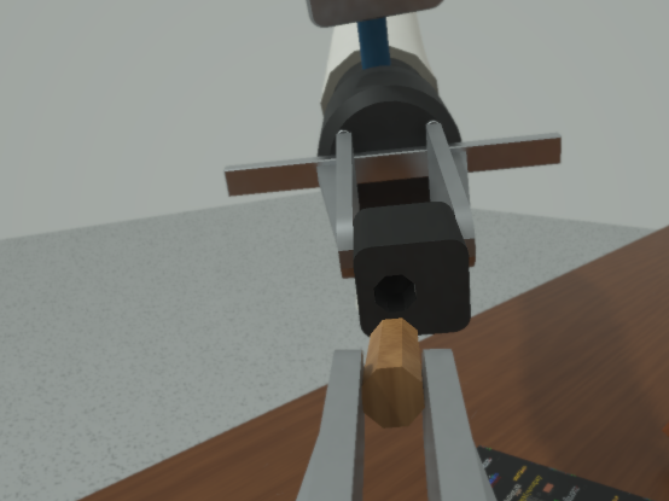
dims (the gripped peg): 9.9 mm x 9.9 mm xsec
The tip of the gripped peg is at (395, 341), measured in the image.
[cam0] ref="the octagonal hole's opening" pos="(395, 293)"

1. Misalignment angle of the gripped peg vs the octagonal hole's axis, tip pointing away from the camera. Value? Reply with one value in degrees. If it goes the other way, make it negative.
18
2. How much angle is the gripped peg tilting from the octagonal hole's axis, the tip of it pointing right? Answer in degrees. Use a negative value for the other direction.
2
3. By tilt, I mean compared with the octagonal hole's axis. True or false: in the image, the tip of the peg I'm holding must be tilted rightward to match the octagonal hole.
False
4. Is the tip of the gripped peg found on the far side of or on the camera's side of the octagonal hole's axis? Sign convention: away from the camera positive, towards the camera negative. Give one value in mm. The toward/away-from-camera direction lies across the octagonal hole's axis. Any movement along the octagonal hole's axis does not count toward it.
-1.1
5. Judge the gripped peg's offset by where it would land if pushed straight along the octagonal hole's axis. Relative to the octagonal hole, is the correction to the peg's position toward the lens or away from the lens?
Away from the lens
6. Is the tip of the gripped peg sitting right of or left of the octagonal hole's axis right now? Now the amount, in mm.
left, 1.3 mm
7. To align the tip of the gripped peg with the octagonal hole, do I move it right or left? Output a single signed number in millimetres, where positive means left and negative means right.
-1.3
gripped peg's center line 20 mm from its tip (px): (393, 371)
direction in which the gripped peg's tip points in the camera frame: [0.08, -0.10, 0.99]
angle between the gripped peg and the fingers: 18°
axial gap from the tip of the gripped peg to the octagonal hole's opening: 22.6 mm
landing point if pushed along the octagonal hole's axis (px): (389, 290)
